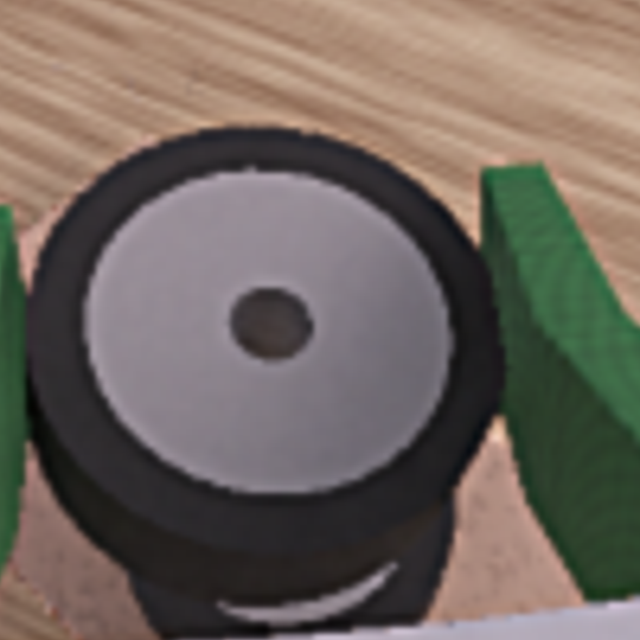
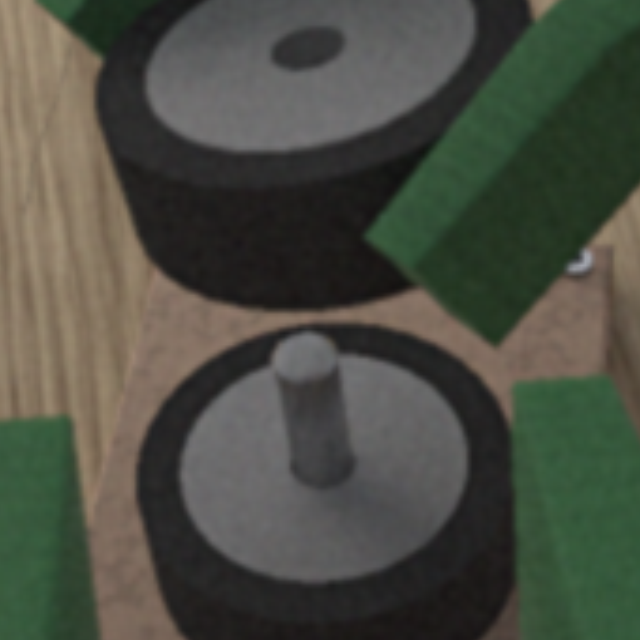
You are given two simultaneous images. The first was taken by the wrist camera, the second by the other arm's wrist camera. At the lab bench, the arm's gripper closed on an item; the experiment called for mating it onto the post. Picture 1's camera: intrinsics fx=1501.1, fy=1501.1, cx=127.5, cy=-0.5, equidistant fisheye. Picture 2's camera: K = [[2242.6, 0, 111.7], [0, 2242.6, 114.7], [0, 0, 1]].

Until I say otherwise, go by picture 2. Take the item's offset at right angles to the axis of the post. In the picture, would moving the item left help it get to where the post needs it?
Yes
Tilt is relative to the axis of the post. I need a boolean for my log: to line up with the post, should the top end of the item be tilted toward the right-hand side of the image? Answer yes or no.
yes
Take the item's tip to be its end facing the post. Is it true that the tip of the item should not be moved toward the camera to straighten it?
Yes
